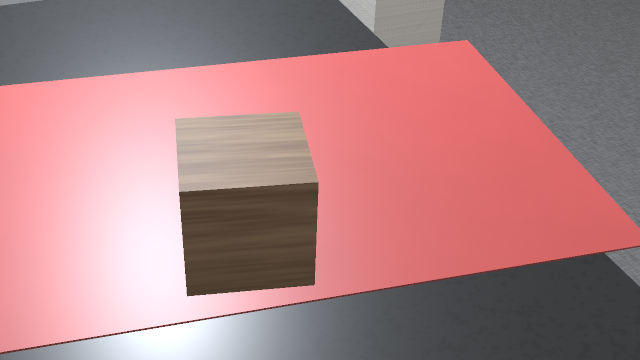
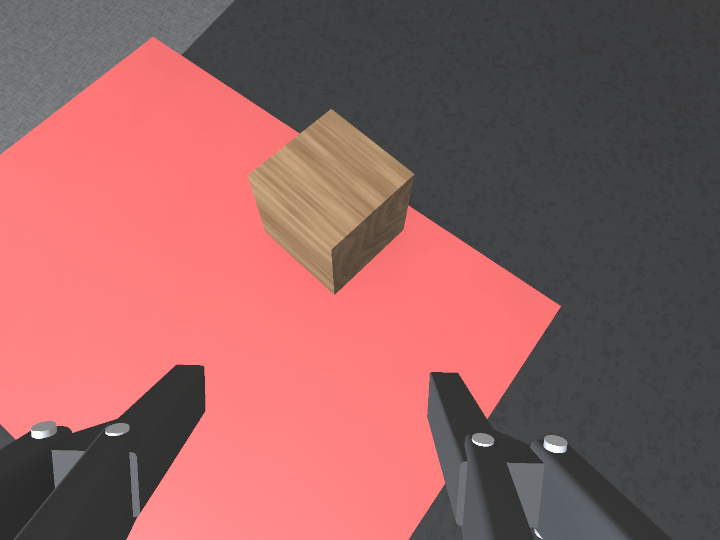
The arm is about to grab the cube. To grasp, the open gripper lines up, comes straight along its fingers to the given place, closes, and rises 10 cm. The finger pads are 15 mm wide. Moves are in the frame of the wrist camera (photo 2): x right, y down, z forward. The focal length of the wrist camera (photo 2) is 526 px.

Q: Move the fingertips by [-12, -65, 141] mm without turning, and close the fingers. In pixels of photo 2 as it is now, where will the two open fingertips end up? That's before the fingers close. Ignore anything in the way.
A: [258, 215] and [374, 219]

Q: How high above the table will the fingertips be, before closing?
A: 49 mm

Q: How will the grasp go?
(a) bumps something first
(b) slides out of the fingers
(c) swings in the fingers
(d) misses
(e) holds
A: a
